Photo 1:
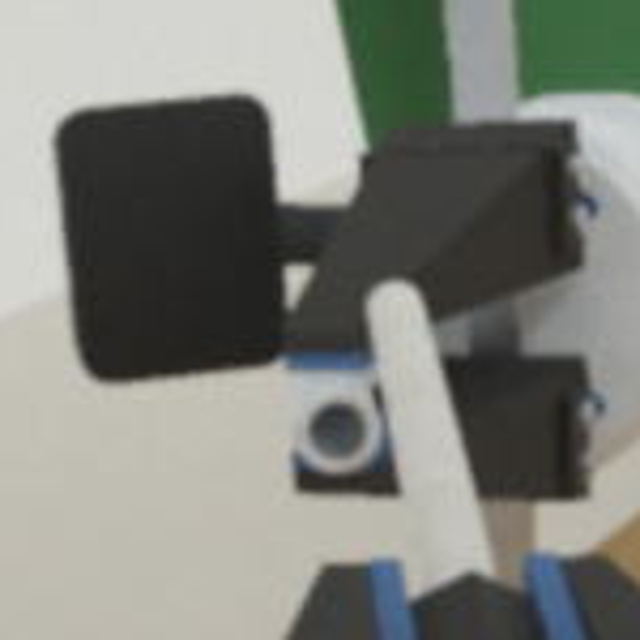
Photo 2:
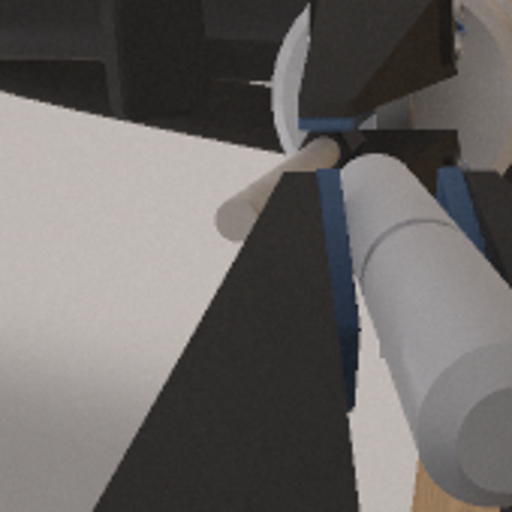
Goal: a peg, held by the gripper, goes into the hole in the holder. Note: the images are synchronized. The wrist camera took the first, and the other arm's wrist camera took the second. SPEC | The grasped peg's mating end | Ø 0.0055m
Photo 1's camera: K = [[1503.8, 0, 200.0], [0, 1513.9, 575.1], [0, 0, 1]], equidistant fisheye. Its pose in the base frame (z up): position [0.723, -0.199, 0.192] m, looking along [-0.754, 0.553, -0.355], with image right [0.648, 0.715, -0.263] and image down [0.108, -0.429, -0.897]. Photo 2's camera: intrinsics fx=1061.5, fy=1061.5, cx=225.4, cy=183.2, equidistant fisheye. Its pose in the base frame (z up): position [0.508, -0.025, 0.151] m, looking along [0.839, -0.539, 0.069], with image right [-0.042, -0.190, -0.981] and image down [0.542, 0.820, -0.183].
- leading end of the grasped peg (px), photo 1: x=394, y=307
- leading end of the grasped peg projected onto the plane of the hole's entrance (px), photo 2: x=234, y=250
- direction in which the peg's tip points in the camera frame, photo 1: [0.02, -0.54, 0.84]
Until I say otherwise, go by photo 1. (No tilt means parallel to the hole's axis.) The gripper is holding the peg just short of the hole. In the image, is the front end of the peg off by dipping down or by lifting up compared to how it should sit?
up
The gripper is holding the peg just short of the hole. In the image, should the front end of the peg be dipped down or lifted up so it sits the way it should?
down
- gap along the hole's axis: 15 mm
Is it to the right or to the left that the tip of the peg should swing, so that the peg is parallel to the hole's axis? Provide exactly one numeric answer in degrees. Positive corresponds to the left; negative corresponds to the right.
-1
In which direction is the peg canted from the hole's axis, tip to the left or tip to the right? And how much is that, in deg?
1° left
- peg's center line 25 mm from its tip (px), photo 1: x=421, y=422
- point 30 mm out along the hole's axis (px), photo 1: x=354, y=500
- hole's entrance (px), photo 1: x=337, y=431
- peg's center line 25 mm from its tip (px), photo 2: x=283, y=184
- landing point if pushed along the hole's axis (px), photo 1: x=382, y=289
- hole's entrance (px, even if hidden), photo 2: x=374, y=197
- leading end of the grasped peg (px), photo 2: x=236, y=221
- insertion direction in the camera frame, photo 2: [-0.02, 0.18, -0.98]
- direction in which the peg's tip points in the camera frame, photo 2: [-0.29, 0.18, -0.94]
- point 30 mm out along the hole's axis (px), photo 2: x=349, y=155
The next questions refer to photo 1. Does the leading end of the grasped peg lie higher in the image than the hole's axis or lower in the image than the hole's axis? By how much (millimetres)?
16 mm higher
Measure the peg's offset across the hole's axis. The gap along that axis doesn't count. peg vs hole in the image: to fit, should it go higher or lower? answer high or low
low
